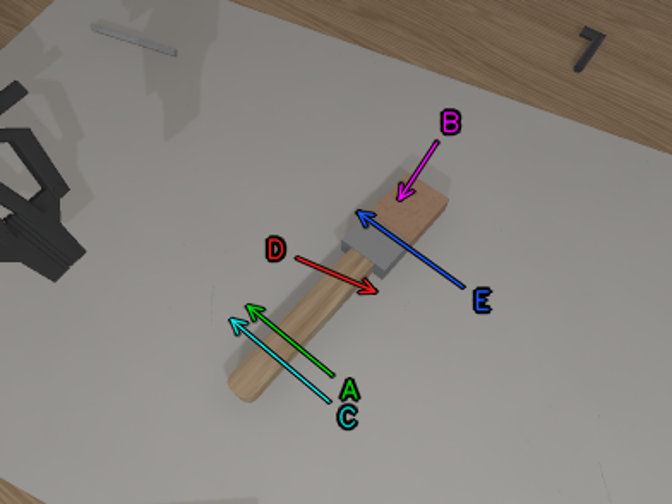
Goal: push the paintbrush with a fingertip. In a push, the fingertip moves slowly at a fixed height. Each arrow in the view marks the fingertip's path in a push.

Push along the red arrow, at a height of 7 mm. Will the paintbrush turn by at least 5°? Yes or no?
Yes
